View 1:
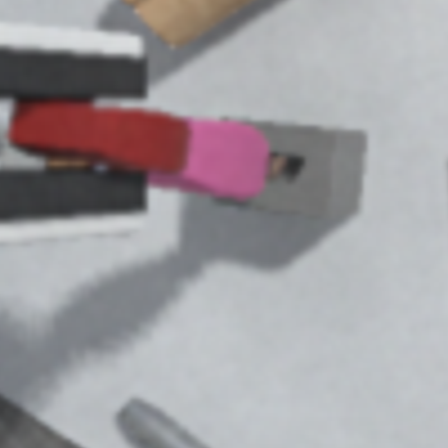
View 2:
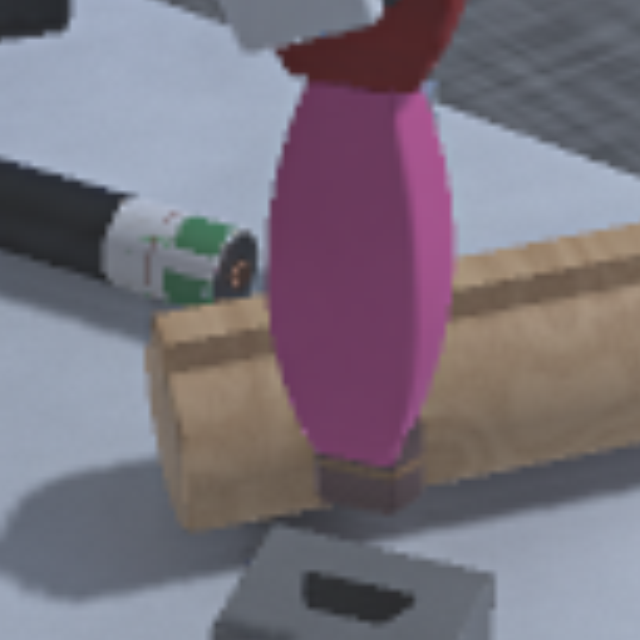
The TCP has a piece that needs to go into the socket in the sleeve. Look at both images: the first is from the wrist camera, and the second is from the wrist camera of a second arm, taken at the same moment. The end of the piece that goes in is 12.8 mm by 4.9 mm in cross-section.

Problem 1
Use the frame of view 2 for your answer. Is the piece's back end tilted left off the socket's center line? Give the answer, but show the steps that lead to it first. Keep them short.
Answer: Leading end at [361, 496]
50 mm back along its center line: [359, 92]
If it were straight, that would be at [344, 110]
The difference has a component of 15.7 px right
At about 10.23 px/mm, that's 15.7 / 10.23 = 1.5 mm
Its back end leans asin(1.5 / 50) = 2° that way, so its leading end points left
So: no
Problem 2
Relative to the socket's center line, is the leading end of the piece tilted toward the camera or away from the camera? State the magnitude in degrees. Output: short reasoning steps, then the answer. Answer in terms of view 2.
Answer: If it were straight, the piece would be seen about 49° from end-on
It's seen about 54° from end-on
Its back end leans 54 - 49 = 5° away from the camera, so its leading end points toward the camera
So: 5 degrees toward
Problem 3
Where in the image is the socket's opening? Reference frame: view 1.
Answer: [274, 167]
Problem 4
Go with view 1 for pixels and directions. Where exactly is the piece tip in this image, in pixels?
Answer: [256, 168]
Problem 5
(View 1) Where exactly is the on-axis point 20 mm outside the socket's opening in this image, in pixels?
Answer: [242, 167]
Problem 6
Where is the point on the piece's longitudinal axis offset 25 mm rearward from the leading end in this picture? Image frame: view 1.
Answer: [212, 159]
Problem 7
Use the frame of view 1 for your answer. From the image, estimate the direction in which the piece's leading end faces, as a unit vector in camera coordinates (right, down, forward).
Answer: [0.39, 0.10, 0.91]
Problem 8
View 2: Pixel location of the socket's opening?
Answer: [352, 599]
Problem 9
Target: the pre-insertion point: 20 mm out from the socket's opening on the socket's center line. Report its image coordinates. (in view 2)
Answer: [345, 466]
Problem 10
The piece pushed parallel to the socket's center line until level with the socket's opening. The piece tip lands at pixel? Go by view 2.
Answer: [366, 602]
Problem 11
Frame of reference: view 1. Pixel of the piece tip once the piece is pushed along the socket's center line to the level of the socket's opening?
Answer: [281, 167]
